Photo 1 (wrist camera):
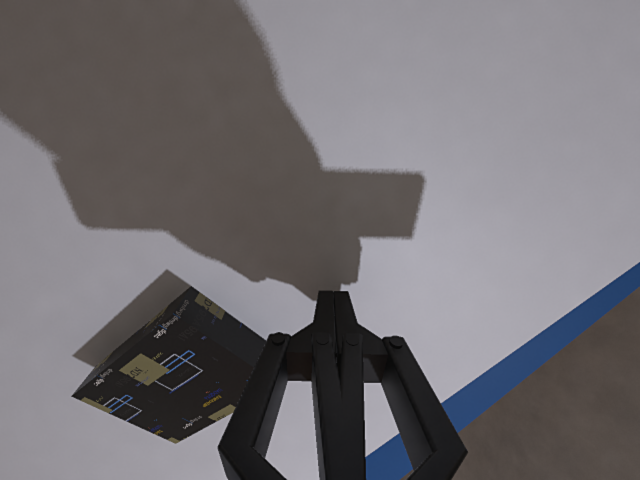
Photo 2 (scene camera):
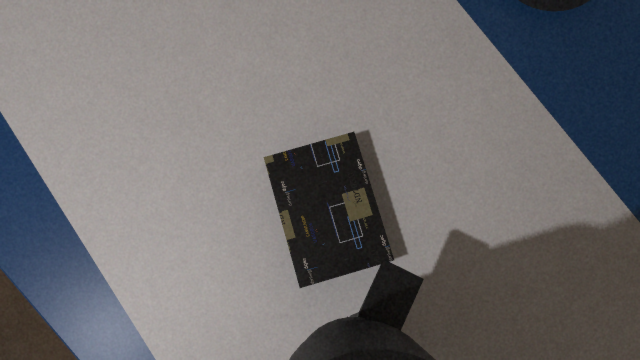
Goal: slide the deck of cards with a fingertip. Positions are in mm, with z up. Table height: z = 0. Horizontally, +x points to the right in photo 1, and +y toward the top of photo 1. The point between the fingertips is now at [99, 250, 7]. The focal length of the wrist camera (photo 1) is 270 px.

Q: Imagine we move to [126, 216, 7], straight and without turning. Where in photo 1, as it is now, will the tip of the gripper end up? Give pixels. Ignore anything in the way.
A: [382, 355]

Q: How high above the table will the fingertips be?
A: 7 mm

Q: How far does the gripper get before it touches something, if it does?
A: All the way

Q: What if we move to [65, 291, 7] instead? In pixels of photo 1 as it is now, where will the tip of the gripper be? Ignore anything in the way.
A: [246, 222]

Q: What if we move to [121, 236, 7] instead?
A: [378, 326]
